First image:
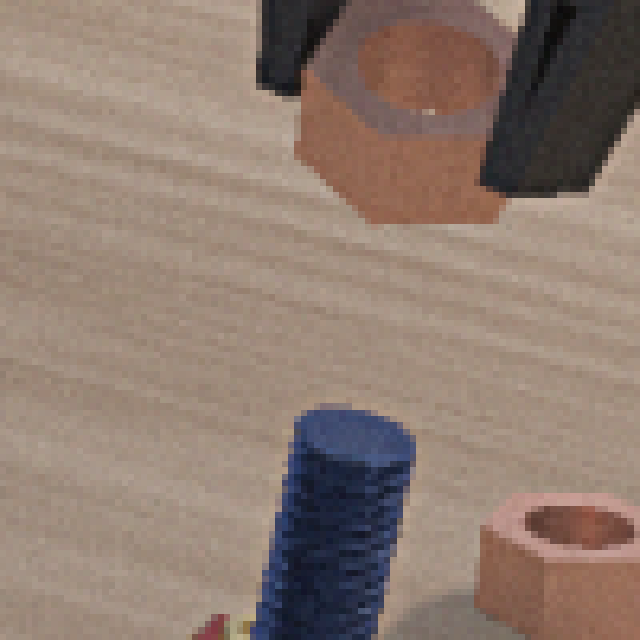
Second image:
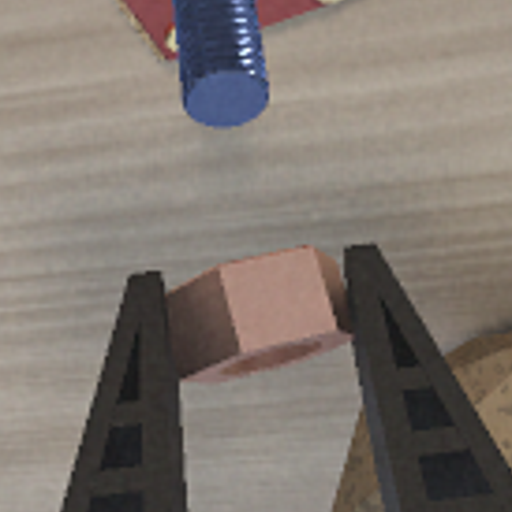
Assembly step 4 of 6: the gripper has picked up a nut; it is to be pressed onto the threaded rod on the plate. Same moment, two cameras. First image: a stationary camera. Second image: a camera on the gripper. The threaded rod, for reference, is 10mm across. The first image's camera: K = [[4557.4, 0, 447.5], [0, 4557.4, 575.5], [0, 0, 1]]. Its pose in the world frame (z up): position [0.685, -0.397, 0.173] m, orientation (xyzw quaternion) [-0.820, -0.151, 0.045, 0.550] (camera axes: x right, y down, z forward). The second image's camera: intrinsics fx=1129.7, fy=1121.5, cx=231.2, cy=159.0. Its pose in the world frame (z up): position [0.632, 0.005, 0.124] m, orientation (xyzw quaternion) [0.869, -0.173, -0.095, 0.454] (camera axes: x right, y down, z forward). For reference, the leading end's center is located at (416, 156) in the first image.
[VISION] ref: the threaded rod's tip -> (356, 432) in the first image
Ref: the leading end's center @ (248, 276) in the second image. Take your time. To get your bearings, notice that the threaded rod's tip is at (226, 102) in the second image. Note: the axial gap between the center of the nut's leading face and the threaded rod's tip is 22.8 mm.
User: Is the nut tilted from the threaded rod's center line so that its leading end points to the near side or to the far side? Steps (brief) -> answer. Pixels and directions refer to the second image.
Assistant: If it were straight, the nut would be seen about 59° from end-on
It's seen about 78° from end-on
Its tail end leans 78 - 59 = 19° to the far side, so its leading end points to the near side
So: Near side
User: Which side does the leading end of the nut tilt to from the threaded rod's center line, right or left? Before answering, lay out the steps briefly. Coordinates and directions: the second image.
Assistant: Leading end at (248, 276)
10 mm back along its center line: (276, 374)
If it were straight, that would be at (260, 366)
The difference has a component of 15.2 px right
At about 10.55 px/mm, that's 15.2 / 10.55 = 1.4 mm
Its tail end leans asin(1.4 / 10) = 8° that way, so its leading end points left
So: Left
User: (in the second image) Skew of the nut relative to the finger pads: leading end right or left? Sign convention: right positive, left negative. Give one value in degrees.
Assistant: -8
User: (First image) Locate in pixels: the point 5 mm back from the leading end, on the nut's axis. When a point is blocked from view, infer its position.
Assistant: (424, 104)
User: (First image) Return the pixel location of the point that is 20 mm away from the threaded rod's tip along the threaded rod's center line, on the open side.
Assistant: (408, 190)
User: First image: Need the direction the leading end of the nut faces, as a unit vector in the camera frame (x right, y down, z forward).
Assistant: [-0.12, 0.70, 0.70]
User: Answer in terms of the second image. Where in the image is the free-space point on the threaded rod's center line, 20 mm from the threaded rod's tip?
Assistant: (245, 252)
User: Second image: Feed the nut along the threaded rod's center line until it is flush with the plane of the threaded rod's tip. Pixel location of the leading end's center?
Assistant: (226, 102)
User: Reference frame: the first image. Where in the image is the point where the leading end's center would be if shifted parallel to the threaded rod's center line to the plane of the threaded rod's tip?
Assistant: (357, 432)
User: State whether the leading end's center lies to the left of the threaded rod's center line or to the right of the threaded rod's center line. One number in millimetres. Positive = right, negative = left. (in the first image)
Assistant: 0.0
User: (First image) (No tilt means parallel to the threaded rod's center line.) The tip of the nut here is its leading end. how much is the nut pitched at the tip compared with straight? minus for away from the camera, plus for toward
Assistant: -20°
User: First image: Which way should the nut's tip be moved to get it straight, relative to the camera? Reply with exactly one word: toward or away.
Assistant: toward
